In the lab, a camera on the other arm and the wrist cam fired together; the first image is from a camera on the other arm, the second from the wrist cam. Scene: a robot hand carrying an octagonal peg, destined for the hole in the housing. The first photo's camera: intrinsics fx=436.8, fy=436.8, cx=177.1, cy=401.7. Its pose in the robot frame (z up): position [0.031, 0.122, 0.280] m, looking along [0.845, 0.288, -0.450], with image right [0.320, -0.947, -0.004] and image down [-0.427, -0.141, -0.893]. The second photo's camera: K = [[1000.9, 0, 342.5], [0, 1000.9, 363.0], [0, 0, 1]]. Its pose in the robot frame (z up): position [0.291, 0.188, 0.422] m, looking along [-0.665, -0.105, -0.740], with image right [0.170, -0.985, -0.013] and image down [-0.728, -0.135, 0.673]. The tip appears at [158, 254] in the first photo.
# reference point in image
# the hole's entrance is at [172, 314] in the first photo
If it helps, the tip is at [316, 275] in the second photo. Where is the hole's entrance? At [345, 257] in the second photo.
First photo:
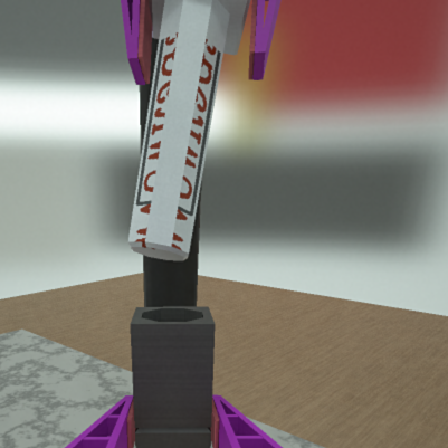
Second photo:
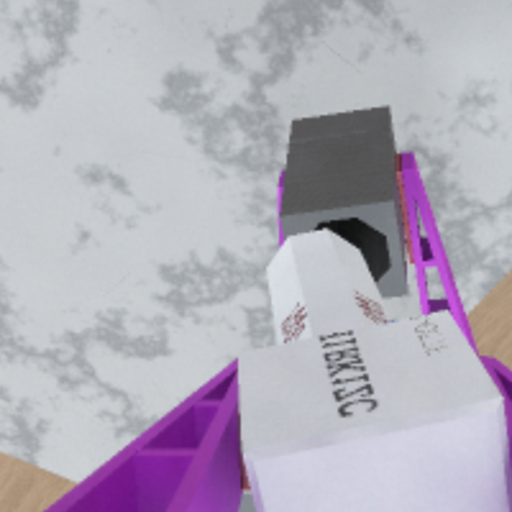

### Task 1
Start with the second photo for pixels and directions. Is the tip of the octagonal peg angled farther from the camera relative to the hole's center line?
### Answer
yes

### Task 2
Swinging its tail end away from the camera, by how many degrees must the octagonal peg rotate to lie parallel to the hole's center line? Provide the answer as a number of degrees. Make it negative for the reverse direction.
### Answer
17

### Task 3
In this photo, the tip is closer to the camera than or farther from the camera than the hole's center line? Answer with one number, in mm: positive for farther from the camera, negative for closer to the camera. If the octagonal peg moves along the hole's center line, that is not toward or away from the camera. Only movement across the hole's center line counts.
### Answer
-6.7

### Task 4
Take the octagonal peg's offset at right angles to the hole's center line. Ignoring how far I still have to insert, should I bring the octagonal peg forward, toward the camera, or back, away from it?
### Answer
I should bring it back.

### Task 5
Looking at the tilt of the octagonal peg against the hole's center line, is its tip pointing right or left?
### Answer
left

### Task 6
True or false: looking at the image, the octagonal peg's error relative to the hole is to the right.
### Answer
False

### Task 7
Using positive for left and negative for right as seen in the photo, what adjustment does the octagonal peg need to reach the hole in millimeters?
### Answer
-6.0 mm
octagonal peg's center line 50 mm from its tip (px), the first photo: [185, 84]
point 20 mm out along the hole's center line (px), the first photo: [172, 248]
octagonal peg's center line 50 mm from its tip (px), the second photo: [344, 371]
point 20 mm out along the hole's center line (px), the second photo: [343, 310]
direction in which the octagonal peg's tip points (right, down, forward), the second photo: [-0.11, -0.38, 0.92]
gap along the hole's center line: 17.7 mm
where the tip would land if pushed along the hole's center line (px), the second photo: [319, 229]
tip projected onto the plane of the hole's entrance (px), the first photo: [159, 309]

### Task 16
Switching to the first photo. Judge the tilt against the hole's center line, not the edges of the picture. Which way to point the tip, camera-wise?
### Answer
Away from the camera.

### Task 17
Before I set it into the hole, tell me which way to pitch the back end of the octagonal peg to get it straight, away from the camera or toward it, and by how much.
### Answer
Toward the camera by 15°
